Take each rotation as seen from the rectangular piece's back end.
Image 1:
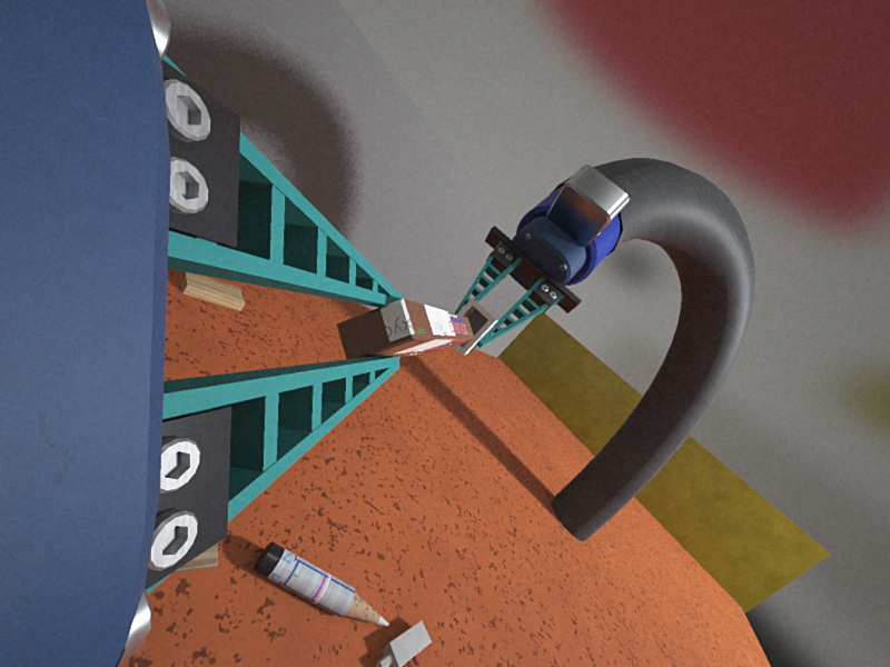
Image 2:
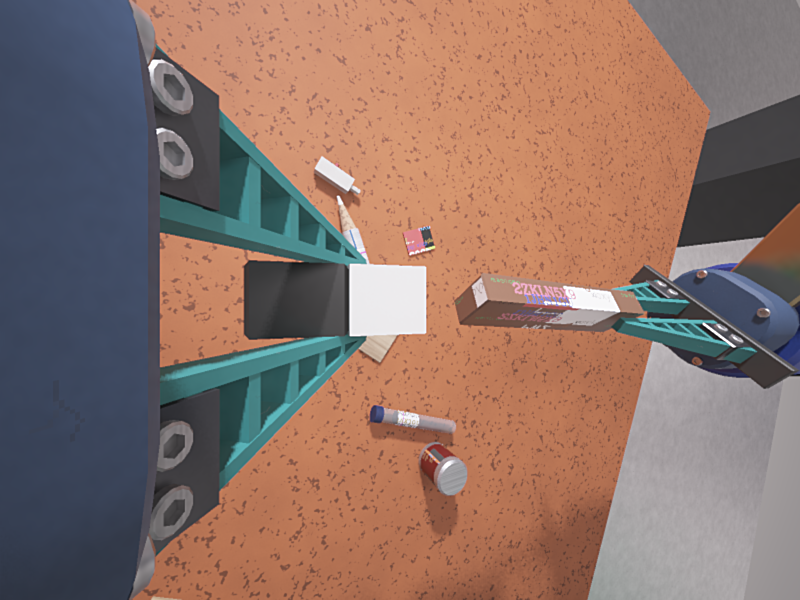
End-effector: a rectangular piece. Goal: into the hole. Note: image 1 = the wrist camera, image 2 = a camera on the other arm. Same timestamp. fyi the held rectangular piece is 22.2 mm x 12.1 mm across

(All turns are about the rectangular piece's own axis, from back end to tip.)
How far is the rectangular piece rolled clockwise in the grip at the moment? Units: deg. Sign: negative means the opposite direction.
-20.1
